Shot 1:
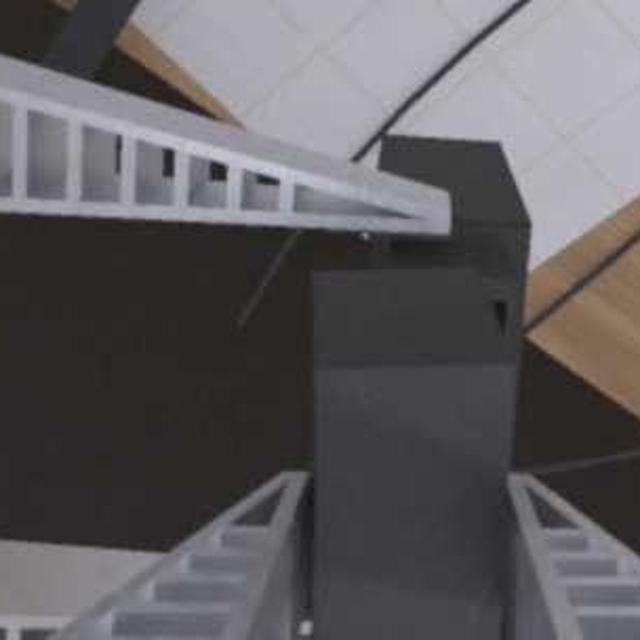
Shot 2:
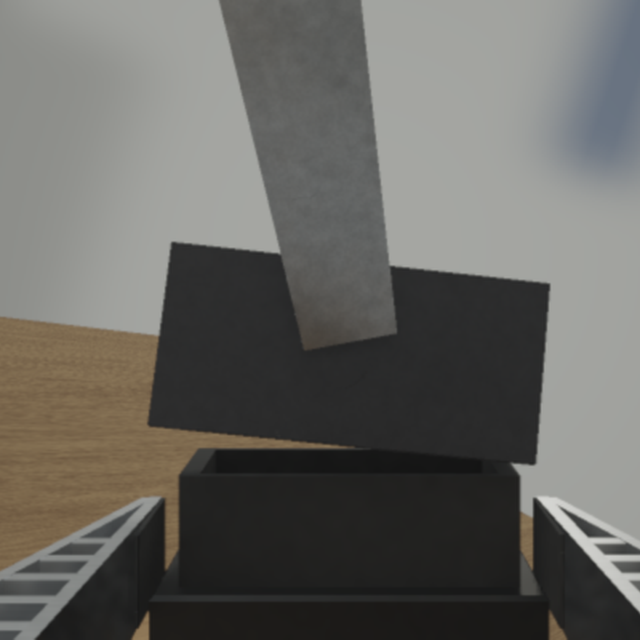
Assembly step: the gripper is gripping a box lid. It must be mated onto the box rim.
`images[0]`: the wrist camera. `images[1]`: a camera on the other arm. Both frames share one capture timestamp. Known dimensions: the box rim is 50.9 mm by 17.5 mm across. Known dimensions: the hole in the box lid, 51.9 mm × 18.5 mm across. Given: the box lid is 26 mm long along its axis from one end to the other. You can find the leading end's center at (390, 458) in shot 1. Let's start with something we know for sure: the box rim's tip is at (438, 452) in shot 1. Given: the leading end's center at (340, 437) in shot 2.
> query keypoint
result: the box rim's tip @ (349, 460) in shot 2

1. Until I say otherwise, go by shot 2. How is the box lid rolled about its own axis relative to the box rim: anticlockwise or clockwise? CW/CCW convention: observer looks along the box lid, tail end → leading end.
anticlockwise
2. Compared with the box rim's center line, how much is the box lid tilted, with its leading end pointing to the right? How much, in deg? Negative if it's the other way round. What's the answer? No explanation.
-6
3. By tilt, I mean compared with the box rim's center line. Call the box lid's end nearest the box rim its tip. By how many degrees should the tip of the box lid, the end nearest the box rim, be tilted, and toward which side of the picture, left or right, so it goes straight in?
6° to the right
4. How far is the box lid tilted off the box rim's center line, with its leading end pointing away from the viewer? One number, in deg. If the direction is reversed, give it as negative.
-7
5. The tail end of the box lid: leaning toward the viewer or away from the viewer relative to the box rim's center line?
away
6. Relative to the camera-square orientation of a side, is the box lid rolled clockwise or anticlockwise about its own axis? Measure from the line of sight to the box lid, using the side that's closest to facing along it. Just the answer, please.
anticlockwise
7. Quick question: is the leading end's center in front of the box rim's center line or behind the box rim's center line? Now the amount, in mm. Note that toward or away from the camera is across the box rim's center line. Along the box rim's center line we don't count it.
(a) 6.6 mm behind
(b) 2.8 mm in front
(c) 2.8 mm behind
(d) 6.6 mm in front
d
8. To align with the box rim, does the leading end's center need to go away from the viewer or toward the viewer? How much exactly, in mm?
away, 6.6 mm
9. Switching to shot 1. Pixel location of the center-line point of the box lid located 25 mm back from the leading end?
(409, 582)
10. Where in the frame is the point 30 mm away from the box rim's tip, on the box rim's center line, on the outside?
(443, 575)
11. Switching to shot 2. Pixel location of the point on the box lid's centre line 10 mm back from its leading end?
(347, 371)
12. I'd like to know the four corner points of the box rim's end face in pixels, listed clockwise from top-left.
(198, 447), (499, 447), (520, 475), (178, 475)
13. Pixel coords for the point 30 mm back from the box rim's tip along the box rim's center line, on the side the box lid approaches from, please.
(349, 271)
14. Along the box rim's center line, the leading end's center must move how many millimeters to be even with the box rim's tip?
5.1 mm
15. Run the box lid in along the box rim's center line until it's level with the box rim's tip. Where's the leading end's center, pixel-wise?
(340, 471)
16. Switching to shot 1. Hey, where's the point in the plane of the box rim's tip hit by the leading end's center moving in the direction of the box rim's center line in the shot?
(391, 440)
